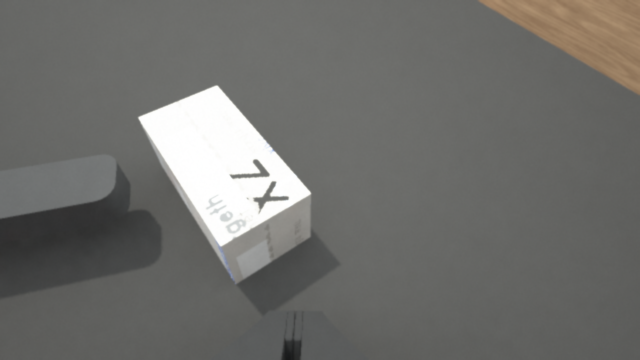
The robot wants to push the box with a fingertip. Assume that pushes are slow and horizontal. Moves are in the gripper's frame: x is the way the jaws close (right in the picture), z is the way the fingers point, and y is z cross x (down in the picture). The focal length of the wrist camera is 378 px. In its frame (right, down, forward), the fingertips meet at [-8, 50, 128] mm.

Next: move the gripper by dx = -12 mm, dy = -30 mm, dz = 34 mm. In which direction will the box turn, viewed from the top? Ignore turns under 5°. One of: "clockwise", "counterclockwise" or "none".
counterclockwise
